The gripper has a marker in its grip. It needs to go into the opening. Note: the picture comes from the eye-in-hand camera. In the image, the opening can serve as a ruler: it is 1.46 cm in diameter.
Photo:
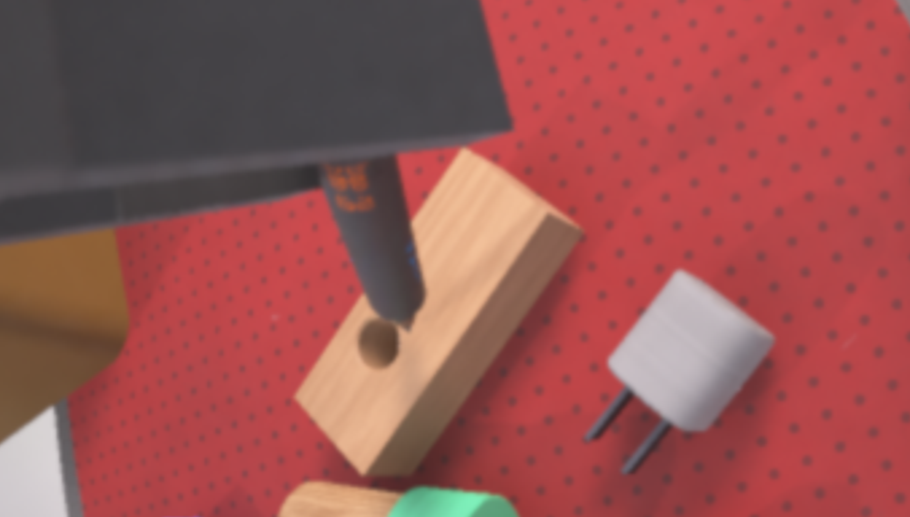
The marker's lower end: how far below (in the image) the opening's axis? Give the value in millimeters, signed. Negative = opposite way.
-5.4
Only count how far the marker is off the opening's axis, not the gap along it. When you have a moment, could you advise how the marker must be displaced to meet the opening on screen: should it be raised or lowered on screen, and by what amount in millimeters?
Lowered, 5.4 mm
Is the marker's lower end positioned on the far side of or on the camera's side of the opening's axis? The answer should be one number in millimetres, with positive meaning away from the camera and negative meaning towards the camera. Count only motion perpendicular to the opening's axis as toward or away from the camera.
-11.3
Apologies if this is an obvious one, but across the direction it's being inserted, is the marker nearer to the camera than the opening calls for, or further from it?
nearer
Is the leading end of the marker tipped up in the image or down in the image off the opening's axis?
down
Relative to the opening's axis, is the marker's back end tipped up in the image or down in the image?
up
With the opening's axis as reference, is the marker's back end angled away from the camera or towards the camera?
towards
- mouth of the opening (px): [377, 343]
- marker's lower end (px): [408, 329]
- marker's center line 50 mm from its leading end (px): [386, 262]
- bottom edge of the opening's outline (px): [372, 369]
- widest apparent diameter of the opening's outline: 53 px
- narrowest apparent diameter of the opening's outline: 42 px
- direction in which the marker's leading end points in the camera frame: [-0.09, 0.51, 0.86]
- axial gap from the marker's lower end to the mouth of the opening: 2.5 mm
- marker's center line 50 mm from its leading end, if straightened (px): [279, 299]
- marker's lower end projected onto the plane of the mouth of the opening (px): [413, 330]
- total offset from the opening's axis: 12.6 mm
